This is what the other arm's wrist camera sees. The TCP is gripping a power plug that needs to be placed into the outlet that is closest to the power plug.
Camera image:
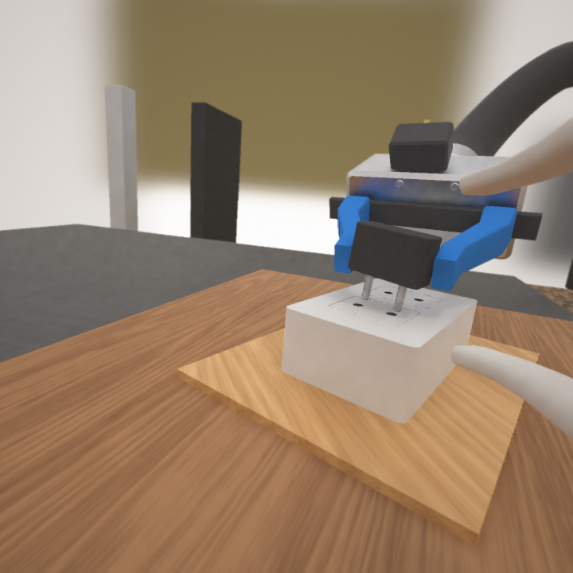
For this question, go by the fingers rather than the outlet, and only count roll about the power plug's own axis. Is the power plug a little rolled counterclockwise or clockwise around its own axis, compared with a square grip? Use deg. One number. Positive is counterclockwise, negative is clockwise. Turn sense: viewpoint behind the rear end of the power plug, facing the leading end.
-10
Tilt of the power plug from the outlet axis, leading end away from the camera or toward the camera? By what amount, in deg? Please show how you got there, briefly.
If it were straight, the power plug would be seen about 74° from end-on
It's seen about 73° from end-on
Its rear end leans 74 - 73 = 1° toward the camera, so its leading end points away from the camera
Answer: 1° away
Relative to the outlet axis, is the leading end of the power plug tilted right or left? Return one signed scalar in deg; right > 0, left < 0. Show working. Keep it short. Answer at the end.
Leading end at (380, 304)
30 mm back along its center line: (393, 250)
If it were straight, that would be at (388, 249)
The difference has a component of 5.1 px right
At about 2.01 px/mm, that's 5.1 / 2.01 = 2.5 mm
Its rear end leans asin(2.5 / 30) = 5° that way, so its leading end points left
Answer: -5
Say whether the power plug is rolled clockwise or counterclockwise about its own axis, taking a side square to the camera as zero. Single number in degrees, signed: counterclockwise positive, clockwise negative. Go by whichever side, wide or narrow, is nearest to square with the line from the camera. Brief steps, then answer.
Across its leading end, its midline runs from (361, 297) to (400, 311)
Square to the camera, that would run from (359, 299) to (402, 309)
So it's rolled about 22° clockwise
Answer: -22
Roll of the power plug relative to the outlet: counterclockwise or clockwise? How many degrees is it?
1° clockwise
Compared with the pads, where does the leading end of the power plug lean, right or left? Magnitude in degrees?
6° left
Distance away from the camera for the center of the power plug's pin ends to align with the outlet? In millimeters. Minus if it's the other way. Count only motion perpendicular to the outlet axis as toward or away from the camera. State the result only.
-6.7
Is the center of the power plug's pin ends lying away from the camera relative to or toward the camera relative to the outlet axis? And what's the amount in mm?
6.7 mm away
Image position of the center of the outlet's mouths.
(374, 309)
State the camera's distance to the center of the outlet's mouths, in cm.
20.3 cm
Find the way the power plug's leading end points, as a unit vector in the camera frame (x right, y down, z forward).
[-0.15, 0.94, 0.31]
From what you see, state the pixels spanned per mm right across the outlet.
2.0
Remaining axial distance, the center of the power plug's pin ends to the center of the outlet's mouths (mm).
1.2 mm
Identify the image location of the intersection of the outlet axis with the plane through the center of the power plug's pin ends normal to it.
(374, 307)
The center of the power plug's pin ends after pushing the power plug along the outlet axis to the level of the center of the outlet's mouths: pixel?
(380, 306)
